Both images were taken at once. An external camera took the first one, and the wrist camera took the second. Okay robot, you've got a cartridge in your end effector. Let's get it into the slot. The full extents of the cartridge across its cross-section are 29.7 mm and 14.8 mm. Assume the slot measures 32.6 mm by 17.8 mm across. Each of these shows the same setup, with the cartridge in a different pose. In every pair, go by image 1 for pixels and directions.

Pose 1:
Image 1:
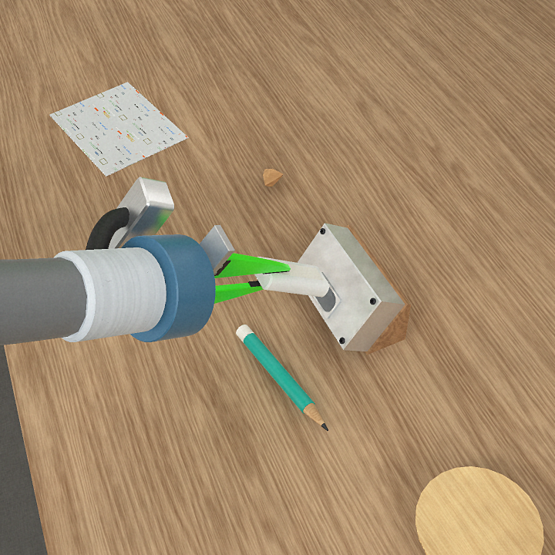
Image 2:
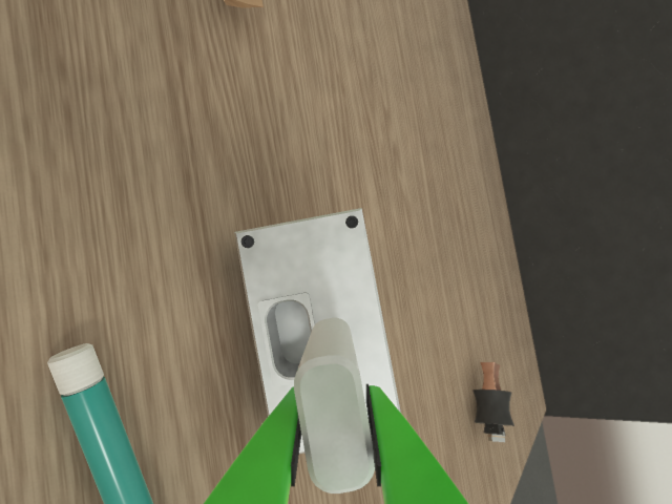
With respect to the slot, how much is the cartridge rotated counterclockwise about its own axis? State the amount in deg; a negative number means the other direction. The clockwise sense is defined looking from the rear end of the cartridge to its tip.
-1

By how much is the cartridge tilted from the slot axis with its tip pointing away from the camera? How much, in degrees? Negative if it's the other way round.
0

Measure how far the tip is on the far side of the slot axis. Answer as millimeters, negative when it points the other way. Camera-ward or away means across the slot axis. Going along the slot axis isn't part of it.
-15.9

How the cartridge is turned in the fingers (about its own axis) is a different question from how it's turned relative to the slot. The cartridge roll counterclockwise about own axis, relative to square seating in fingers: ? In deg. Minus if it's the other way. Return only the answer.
10
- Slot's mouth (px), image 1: (323, 294)
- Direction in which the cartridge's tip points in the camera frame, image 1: [0.76, 0.11, 0.64]
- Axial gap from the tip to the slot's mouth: 21.9 mm

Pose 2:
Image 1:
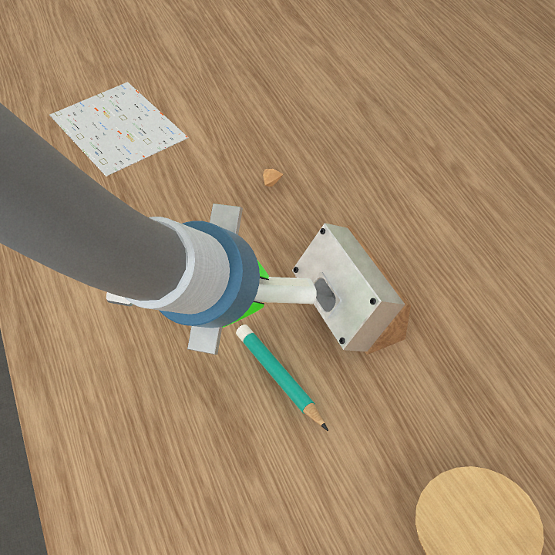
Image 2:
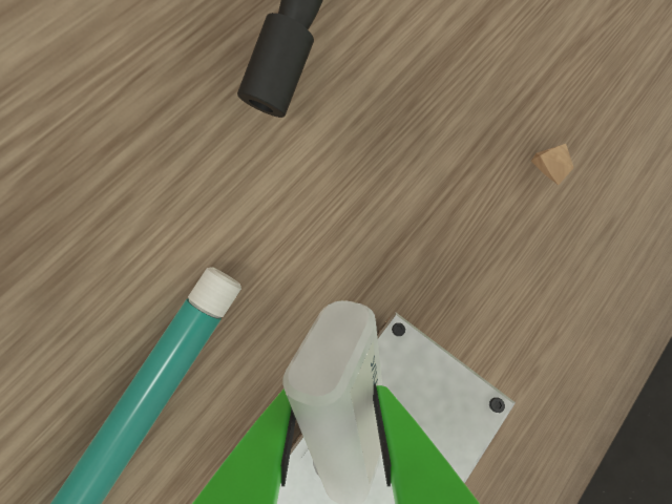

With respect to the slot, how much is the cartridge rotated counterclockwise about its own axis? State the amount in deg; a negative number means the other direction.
17

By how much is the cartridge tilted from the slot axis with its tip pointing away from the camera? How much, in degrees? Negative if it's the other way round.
-30

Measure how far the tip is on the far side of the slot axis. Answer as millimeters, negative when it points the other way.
-3.6

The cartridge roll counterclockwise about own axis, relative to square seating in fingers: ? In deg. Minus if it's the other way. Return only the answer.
-24
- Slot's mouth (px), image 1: (323, 294)
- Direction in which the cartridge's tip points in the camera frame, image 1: [0.98, 0.04, 0.17]
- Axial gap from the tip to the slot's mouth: 16.1 mm

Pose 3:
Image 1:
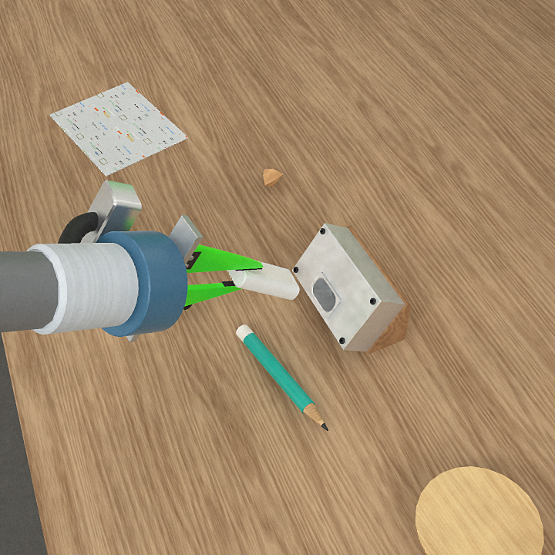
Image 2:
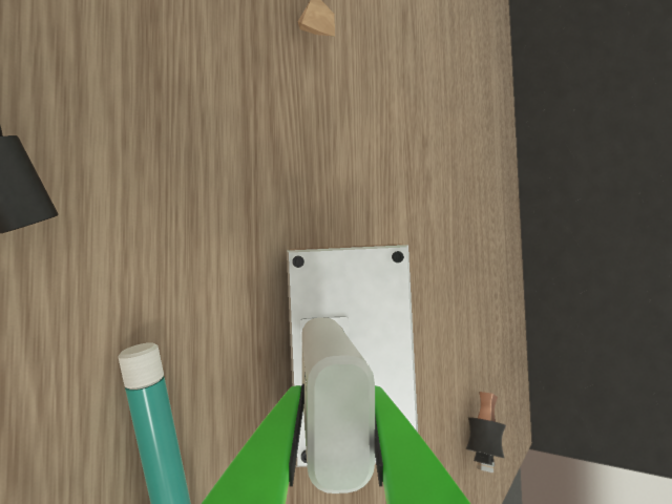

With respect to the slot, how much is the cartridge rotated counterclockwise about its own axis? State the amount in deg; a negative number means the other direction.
-3

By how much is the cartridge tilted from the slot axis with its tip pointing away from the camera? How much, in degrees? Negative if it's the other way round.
4

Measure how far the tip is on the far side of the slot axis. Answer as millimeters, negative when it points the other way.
7.2

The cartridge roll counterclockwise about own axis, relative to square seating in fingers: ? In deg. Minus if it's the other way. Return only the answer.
0
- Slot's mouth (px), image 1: (323, 294)
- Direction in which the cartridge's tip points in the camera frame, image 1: [0.70, 0.18, 0.69]
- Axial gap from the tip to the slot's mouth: 33.6 mm
